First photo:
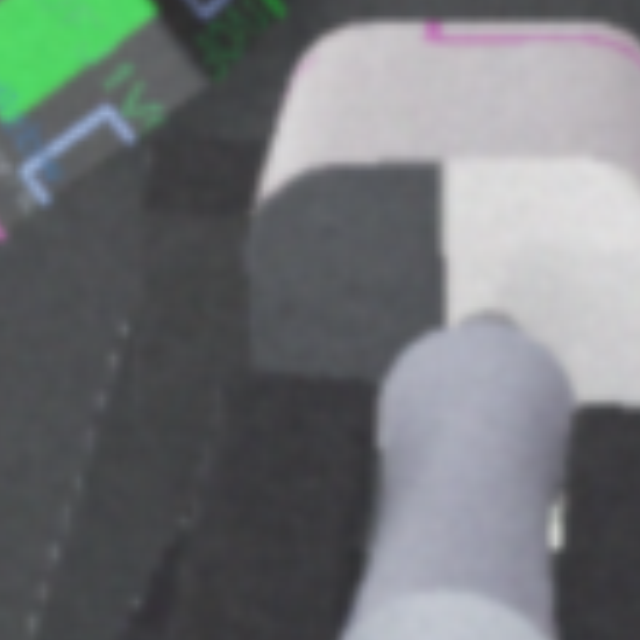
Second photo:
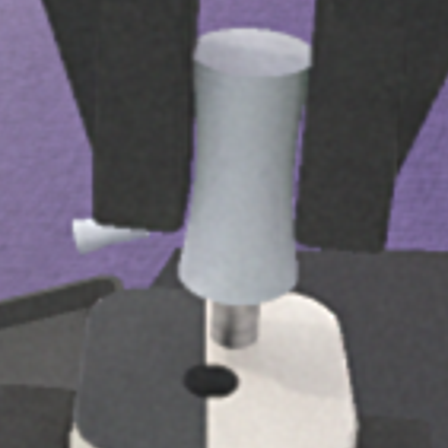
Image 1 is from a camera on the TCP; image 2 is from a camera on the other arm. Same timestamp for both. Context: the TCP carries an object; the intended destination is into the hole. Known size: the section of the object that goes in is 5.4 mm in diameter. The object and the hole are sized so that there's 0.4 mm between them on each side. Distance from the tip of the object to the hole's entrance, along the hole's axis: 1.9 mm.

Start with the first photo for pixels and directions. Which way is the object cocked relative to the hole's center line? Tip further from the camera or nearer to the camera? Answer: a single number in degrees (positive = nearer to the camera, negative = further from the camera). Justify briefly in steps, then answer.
Tip at [488, 343]
20 mm back along its center line: [465, 533]
If it were straight, that would be at [469, 533]
The difference has a component of 0.1 px further from the camera
At about 14.92 px/mm, that's 0.1 / 14.92 = 0.0 mm
Its back end leans asin(0.0 / 20) = 0° that way
Final answer: 0
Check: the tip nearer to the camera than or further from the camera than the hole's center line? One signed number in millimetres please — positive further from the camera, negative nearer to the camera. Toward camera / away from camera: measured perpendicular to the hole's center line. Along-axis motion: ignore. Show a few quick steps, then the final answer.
The first photo: tip at [488, 343], hole at [455, 401]
The second photo: tip at [233, 335], hole at [211, 380]
Let g be the gap along the axis, d the offset away from the first photo's camera, and s the offset to the right in the first photo
s ≈ 1.8 mm
In the first photo it looks -3.8 mm out along the axis: 0.55 g + 0.83 d - 0.01 s = -3.8
In the second photo it looks 4.9 mm out along the axis: 0.81 g - 0.59 d - 0.03 s = 4.9
Solving: g = 1.9 mm, d = -5.8 mm
Final answer: -5.8
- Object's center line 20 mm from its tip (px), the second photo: [244, 171]
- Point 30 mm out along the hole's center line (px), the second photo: [230, 123]
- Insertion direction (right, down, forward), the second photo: [-0.08, 0.96, 0.28]
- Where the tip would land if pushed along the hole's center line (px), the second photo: [232, 350]
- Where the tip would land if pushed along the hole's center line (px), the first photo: [489, 328]
